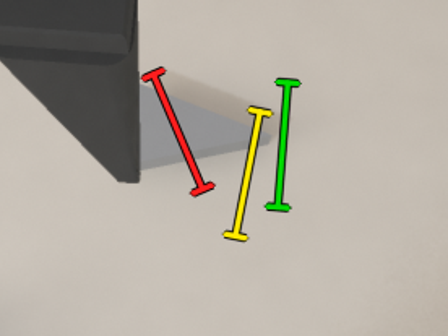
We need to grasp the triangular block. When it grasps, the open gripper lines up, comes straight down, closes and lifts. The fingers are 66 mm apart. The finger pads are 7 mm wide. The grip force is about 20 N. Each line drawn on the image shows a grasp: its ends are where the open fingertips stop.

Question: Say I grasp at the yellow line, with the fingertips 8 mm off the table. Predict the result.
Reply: It's held firmly, and lifts cleanly.
